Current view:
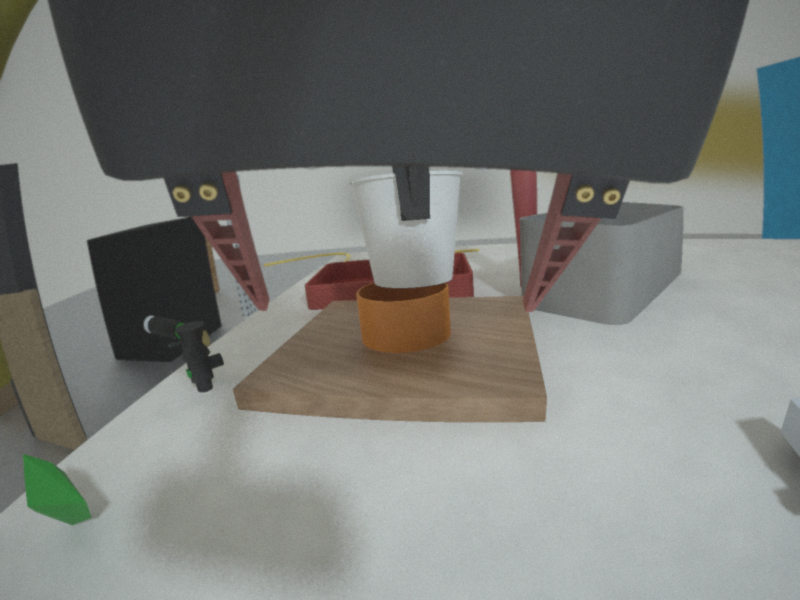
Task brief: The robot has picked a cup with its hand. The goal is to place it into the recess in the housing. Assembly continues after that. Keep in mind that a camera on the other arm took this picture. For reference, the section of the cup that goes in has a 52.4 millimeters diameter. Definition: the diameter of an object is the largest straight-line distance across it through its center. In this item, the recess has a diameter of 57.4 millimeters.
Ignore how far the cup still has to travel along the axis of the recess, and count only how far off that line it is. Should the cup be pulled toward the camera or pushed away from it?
pulled
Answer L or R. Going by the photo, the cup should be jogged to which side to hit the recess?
L
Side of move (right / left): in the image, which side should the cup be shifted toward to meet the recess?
Left
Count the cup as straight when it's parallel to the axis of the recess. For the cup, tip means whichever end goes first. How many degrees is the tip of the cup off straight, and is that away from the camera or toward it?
4°, toward the camera
